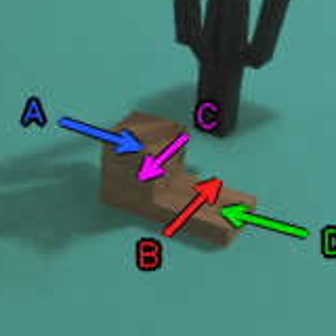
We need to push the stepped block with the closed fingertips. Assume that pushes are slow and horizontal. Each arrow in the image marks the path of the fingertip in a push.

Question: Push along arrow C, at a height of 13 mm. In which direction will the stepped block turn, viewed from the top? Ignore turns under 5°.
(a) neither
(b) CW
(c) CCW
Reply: c
